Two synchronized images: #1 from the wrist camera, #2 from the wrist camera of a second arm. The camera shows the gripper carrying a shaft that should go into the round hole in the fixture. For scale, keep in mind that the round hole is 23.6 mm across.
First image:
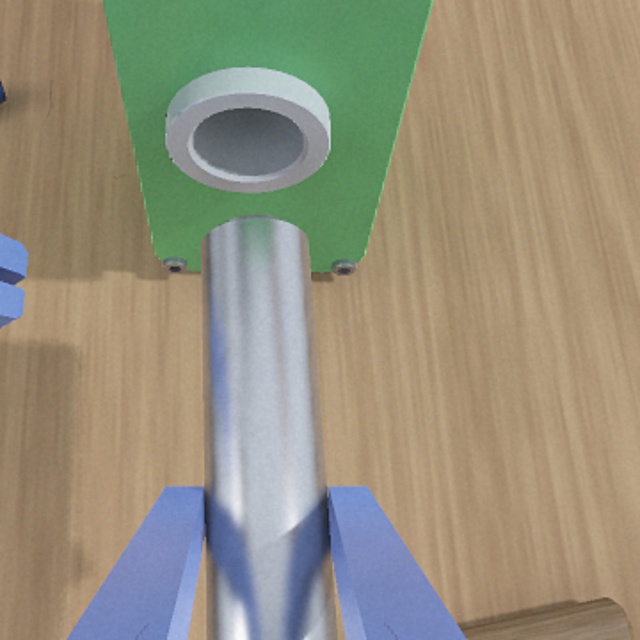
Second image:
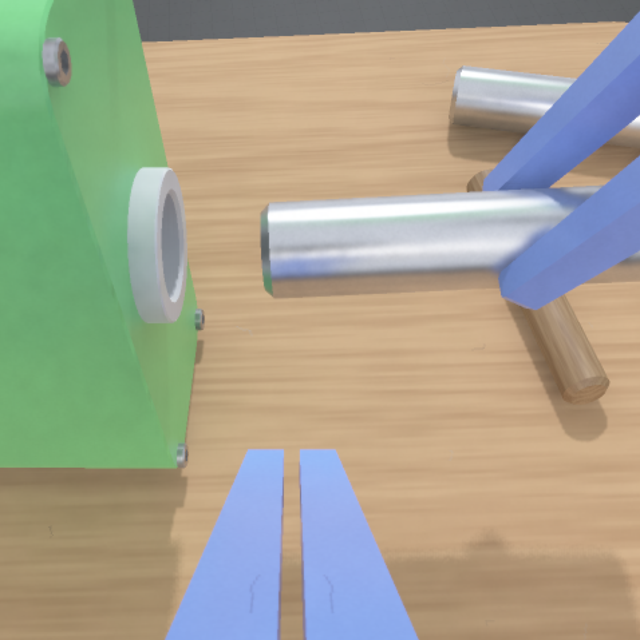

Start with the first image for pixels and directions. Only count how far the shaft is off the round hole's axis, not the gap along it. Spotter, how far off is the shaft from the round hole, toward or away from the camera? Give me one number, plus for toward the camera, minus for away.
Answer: -3.5 mm
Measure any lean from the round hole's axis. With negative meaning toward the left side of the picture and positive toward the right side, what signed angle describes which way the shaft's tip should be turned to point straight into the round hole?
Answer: +2.5°
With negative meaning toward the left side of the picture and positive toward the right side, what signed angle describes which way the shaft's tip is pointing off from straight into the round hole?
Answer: -2.5°
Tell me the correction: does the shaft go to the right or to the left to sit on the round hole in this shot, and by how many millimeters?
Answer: To the left, 1.5 millimeters
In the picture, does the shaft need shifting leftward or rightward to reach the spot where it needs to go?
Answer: It needs shifting leftward.
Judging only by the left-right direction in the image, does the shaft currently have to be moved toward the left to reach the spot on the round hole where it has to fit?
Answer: Yes
